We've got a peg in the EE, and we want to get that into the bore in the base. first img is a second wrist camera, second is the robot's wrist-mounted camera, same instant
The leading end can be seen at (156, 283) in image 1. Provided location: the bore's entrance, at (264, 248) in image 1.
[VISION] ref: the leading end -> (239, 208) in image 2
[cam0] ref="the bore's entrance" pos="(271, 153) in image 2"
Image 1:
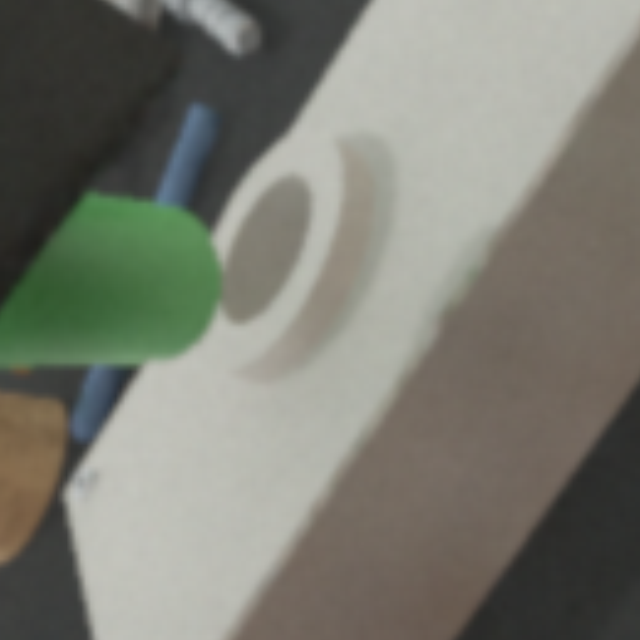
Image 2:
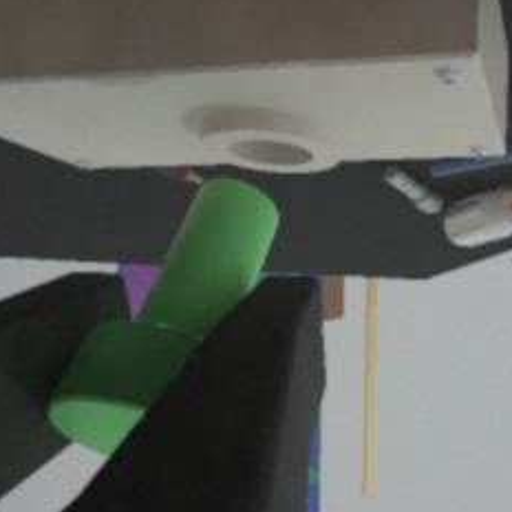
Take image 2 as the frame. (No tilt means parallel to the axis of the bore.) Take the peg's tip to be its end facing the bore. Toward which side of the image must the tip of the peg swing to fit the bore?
Left

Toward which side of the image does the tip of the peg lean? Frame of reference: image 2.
Right

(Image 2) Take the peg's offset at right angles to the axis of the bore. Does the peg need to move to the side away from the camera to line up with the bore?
Yes

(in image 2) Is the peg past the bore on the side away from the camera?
No

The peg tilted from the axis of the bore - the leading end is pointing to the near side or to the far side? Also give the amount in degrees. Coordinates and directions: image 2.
31° to the far side

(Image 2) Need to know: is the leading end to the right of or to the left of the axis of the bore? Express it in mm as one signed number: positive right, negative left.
-6.0

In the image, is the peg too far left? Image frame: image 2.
Yes

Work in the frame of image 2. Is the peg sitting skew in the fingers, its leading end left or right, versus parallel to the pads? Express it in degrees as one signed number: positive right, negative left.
6
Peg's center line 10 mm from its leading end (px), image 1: (84, 279)
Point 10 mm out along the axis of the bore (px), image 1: (184, 212)
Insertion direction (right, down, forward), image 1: [0.75, 0.38, 0.54]
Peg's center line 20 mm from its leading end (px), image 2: (202, 292)
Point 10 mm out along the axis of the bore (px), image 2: (270, 200)
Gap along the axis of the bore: 15.5 mm
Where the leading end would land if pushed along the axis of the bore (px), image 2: (240, 125)
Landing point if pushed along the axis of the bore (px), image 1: (294, 339)

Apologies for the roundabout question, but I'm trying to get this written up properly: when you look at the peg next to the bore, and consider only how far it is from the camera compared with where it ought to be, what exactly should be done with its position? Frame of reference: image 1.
Move it farther from the camera

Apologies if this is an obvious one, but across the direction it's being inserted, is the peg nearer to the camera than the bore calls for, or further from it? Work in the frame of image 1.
nearer
